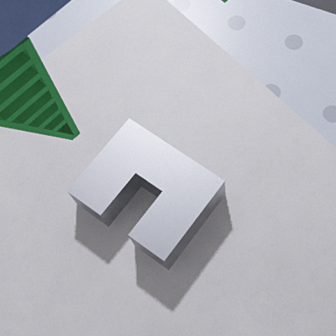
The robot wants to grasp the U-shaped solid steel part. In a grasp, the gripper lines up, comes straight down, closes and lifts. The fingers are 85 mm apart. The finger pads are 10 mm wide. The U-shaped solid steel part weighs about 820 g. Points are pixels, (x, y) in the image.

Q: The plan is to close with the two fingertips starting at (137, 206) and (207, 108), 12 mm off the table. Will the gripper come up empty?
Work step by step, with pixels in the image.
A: Way in: clear.
The fingers overlap it by 13 mm from their tips.
Width at the pads: 27 mm
Once gripped, the pads press on it head-on.
Weight: about 820 g
Center of mass: (151, 189), 16 mm horizontally from the middle of where it's gripped
The pads can hold that.
Answer: No.
